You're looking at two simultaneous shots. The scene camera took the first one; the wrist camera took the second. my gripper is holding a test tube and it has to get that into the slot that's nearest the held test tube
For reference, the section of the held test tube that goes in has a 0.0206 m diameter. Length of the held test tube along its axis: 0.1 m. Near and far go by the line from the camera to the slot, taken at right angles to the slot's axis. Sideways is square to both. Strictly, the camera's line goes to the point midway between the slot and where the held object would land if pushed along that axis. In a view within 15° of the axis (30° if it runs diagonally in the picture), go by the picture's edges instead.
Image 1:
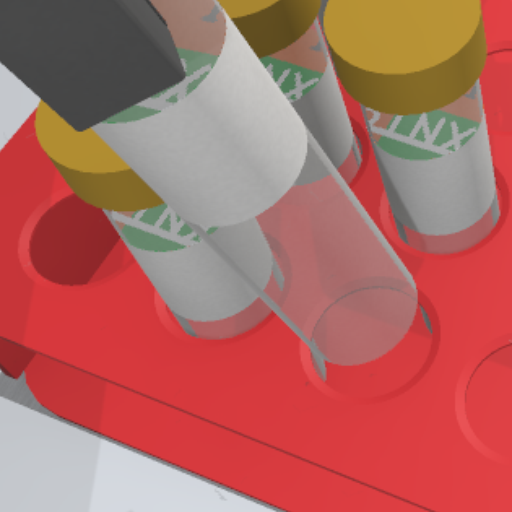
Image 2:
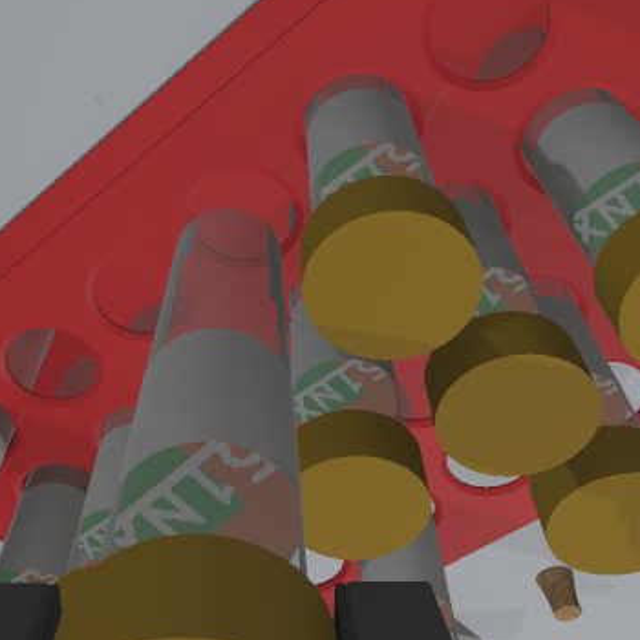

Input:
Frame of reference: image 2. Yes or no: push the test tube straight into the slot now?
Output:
No. Tilt the test tube's rear end 10° further from the camera, pivoting on its tip. Move the test tube 2.1 mm to the right. Then push it straight in.
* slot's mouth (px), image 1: [370, 338]
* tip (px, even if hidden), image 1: [361, 310]
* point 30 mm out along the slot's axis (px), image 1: [338, 255]
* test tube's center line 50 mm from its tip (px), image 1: [233, 158]
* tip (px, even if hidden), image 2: [228, 255]
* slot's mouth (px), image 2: [242, 218]
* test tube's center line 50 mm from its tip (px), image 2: [217, 396]
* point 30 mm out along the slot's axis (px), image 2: [235, 301]
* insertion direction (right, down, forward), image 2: [0.03, -0.48, 0.88]
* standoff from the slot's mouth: 14.5 mm
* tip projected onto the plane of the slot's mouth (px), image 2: [232, 219]
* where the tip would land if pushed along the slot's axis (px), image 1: [375, 347]
